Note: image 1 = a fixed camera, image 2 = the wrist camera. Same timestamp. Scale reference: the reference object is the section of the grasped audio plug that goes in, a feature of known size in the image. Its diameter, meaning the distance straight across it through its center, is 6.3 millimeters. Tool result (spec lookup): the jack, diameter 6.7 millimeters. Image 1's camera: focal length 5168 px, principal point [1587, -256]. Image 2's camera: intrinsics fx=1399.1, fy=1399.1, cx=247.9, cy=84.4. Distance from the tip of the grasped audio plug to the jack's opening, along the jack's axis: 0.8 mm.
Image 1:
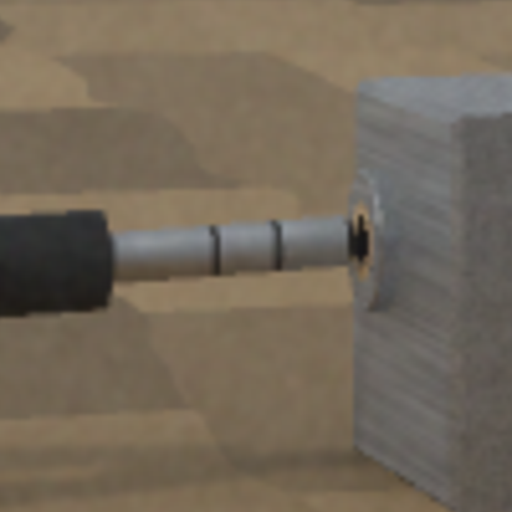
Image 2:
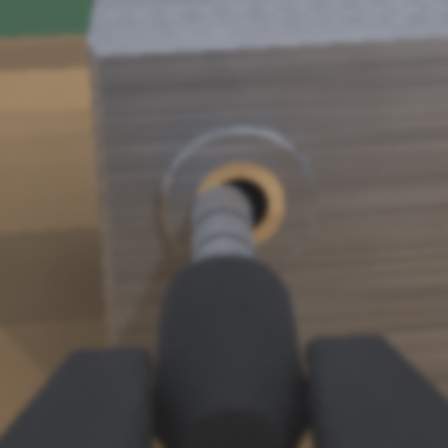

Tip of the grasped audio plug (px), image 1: [352, 240]
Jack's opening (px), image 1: [362, 241]
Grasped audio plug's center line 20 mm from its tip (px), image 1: [188, 253]
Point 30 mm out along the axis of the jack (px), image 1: [116, 253]
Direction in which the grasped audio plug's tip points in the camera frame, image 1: [0.91, -0.04, 0.41]
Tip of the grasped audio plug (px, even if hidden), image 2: [221, 209]
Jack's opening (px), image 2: [240, 205]
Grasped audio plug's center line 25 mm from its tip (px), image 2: [225, 295]
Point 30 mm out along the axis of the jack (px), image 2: [264, 299]
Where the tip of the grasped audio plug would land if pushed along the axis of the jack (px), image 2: [221, 207]
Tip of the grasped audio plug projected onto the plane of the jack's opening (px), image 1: [358, 240]
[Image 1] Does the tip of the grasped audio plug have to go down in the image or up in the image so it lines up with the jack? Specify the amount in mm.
0 mm
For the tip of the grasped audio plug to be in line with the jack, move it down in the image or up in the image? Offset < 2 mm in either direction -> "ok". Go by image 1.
ok
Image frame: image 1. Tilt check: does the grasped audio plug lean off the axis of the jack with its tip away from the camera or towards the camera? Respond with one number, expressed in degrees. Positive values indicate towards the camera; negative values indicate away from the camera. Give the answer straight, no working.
3
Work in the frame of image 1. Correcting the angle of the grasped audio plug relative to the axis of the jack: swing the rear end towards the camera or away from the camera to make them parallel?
Towards
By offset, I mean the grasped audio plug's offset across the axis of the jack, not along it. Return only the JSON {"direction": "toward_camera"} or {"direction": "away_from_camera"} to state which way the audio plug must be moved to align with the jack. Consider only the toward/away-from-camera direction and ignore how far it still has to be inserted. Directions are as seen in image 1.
{"direction": "toward_camera"}
